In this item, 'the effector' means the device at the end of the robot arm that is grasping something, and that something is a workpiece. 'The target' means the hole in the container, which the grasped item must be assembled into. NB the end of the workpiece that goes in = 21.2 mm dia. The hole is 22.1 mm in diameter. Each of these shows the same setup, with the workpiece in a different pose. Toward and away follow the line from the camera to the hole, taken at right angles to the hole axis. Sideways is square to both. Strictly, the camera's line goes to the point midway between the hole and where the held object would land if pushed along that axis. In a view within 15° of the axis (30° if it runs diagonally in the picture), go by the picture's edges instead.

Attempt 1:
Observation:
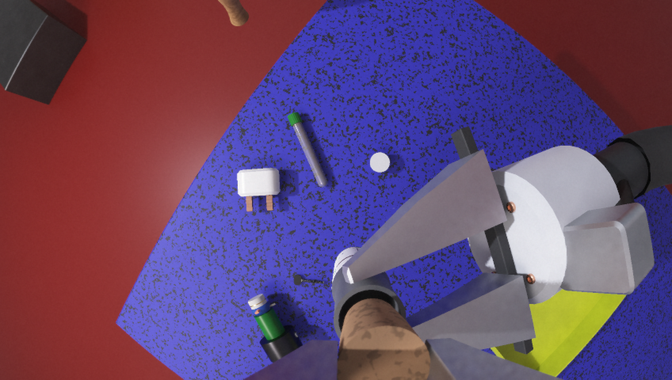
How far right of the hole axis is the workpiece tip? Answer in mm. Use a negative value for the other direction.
0
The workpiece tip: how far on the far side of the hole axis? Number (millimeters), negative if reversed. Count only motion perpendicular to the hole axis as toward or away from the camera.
0
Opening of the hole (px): (370, 320)
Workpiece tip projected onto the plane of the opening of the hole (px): (370, 320)

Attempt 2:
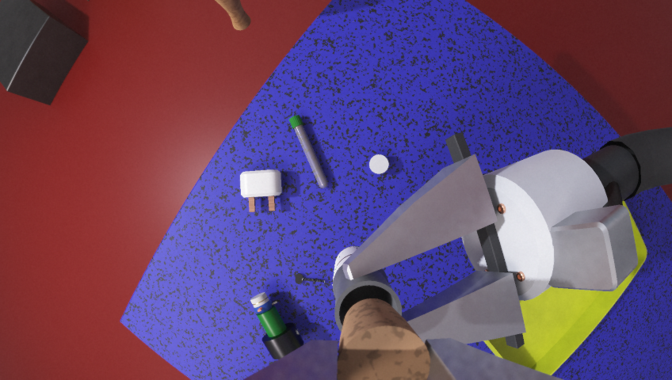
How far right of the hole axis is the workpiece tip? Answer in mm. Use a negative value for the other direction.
0
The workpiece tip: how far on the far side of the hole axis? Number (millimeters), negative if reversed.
0
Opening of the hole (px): (368, 313)
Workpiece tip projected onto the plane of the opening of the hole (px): (367, 312)

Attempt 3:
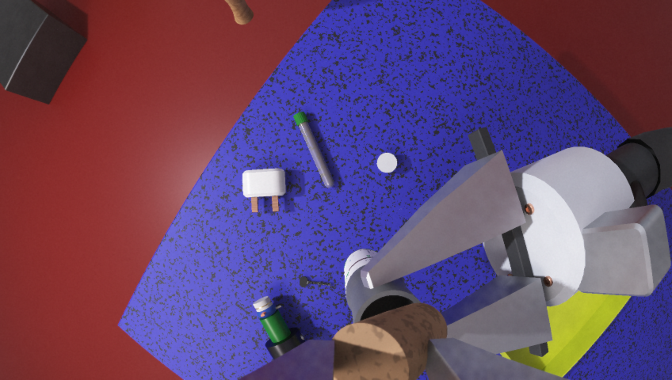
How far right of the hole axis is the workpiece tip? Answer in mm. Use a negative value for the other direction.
8
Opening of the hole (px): (391, 326)
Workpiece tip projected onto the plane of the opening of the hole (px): (416, 324)

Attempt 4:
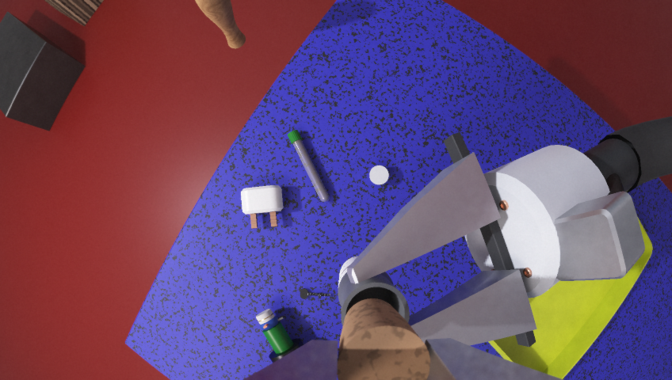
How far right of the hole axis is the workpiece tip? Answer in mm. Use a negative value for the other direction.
-2
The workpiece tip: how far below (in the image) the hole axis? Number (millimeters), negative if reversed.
0
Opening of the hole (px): (375, 315)
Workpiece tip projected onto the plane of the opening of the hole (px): (368, 316)

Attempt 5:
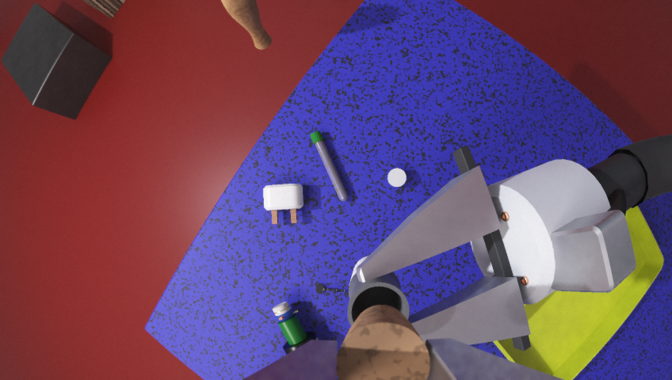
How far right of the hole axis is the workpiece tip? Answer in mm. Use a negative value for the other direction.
0
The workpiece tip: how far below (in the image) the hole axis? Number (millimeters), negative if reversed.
0
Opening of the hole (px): (378, 312)
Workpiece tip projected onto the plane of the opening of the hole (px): (378, 313)
